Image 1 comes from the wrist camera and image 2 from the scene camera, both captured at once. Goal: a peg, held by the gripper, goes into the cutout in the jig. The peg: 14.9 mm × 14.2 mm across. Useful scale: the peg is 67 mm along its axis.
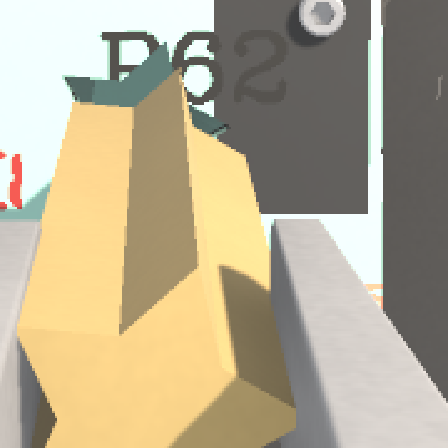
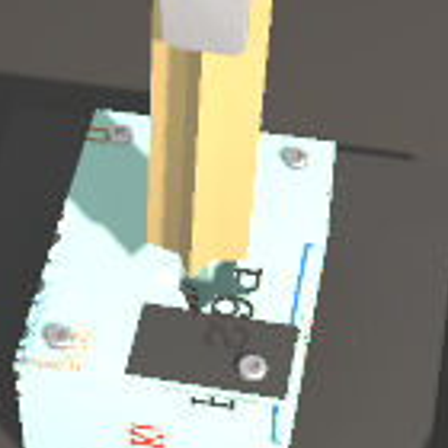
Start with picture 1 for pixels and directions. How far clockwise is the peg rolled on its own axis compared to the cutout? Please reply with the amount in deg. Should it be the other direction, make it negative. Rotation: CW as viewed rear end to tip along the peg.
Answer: 0

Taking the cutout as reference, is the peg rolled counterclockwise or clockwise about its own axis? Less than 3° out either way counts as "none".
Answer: none

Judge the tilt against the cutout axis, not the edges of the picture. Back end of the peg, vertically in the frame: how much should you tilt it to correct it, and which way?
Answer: 2°, down

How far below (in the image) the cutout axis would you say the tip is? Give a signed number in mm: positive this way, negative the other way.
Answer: 0.3

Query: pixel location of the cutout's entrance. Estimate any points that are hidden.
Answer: (138, 128)

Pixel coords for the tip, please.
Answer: (150, 156)

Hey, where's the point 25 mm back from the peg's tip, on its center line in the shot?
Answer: (149, 224)

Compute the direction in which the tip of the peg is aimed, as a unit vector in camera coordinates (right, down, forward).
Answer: [-0.01, -0.14, 0.99]

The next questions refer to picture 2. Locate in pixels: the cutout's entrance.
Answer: (203, 275)

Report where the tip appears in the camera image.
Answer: (200, 239)

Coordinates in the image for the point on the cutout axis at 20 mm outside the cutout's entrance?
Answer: (203, 186)

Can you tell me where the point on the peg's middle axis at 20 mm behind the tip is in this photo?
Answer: (205, 145)

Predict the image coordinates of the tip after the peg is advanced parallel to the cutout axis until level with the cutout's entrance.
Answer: (200, 280)

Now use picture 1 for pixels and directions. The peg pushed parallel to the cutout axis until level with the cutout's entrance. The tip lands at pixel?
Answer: (150, 132)

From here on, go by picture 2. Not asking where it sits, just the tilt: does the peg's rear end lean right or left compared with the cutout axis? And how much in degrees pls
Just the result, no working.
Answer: Right, 2°

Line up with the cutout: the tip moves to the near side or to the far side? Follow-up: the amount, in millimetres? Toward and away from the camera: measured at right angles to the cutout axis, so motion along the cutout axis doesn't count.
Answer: Far side, 1.0 mm

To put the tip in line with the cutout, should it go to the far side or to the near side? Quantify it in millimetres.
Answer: Far side, 1.0 mm
